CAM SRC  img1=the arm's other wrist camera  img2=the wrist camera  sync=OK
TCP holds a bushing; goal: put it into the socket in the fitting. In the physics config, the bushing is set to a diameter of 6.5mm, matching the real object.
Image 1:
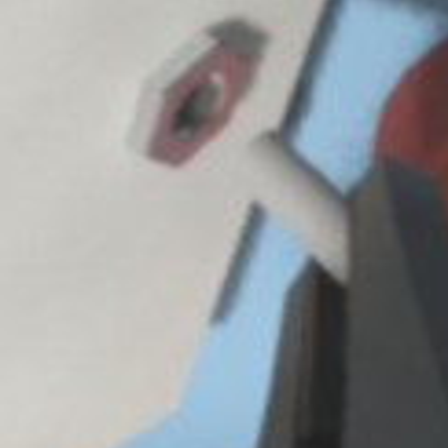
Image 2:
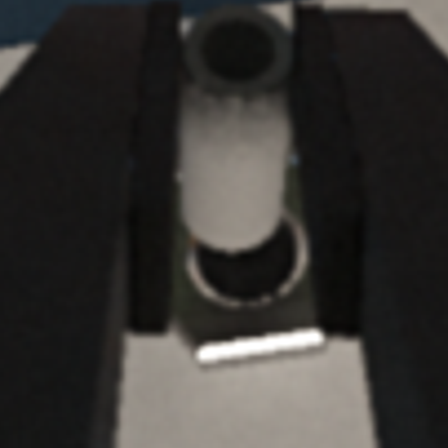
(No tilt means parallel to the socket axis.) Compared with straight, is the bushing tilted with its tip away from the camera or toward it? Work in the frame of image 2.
It's tilted with its tip away from the camera.
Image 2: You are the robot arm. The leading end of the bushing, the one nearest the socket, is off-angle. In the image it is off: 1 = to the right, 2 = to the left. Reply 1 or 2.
2
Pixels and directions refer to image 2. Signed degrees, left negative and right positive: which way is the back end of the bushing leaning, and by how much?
+7.9°
